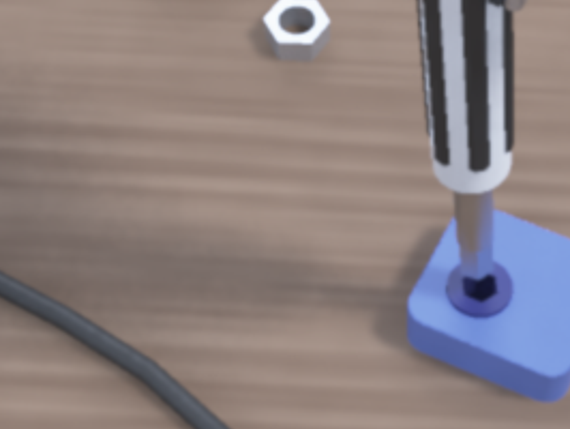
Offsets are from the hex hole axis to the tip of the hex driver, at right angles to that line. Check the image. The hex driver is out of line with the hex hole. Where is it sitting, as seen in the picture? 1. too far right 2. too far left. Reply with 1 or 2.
2

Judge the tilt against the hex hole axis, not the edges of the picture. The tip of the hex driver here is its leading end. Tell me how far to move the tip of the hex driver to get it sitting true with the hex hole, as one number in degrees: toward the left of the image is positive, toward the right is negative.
5°
